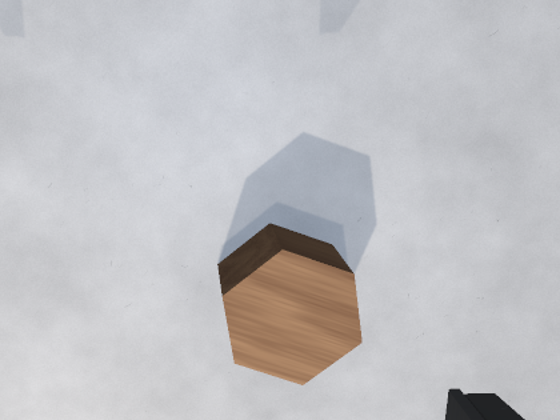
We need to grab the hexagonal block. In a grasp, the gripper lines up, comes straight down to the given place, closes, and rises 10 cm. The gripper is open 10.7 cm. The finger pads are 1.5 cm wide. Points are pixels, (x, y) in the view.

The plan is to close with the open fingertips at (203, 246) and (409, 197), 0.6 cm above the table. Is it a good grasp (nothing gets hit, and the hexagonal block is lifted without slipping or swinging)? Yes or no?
No
